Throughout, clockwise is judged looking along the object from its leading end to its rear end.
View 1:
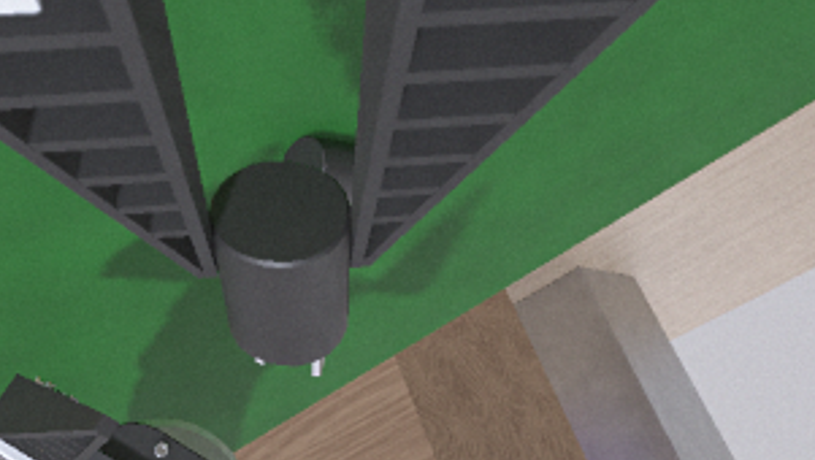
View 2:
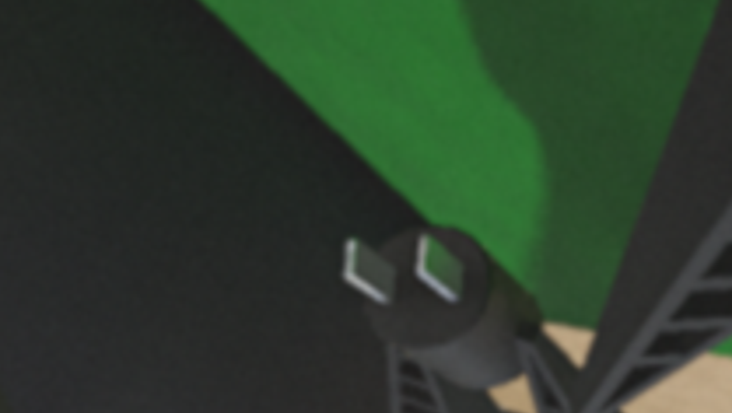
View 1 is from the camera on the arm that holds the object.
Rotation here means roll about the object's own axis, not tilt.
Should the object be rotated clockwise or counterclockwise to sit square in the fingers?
Clockwise
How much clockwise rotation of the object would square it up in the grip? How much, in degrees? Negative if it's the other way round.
19
